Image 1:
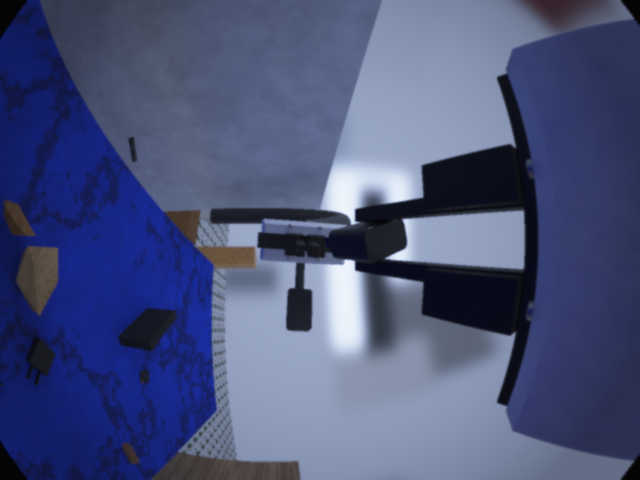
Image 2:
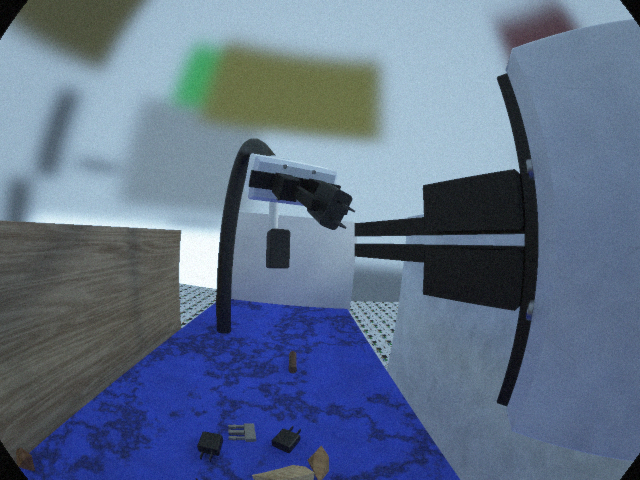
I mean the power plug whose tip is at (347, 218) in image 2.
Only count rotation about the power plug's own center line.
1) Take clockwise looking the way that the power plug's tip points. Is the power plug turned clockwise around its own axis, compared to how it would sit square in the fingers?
No

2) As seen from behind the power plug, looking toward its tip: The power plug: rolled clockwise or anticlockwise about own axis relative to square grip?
Anticlockwise

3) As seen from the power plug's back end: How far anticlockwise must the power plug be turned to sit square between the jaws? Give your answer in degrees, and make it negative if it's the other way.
-14
